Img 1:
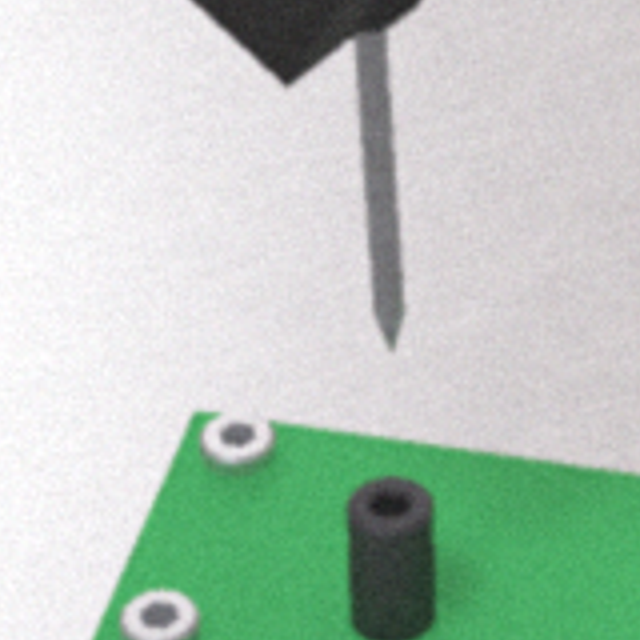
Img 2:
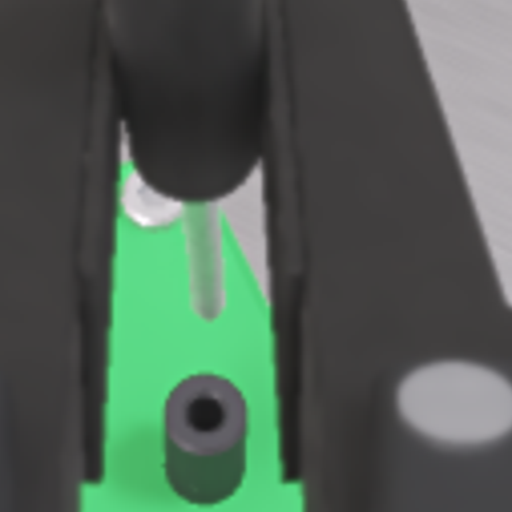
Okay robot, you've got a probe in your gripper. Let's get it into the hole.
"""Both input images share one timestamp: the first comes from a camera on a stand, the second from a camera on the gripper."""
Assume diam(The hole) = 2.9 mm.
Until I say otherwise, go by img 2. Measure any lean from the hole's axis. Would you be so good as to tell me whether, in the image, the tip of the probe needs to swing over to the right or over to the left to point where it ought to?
It needs to swing 1.9° over to the left.
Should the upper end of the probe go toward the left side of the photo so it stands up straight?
No
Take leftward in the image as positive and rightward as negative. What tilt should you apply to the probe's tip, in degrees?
1.9°
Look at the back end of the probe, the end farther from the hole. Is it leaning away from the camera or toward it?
Toward it
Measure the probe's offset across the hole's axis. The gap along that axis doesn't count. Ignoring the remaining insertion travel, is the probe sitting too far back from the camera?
Yes.
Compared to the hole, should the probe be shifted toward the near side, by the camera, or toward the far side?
Toward the near side, 1 mm.
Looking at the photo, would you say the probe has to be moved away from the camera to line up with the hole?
No
